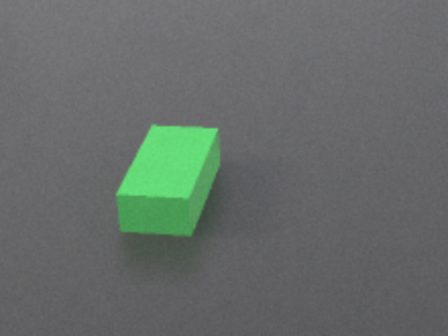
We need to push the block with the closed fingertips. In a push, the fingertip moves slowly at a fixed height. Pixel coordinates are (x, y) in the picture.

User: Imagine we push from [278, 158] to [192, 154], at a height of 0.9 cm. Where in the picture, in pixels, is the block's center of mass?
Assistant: [171, 178]

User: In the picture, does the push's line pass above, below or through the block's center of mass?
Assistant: Above it

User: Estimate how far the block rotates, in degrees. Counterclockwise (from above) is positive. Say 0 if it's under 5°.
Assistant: 30
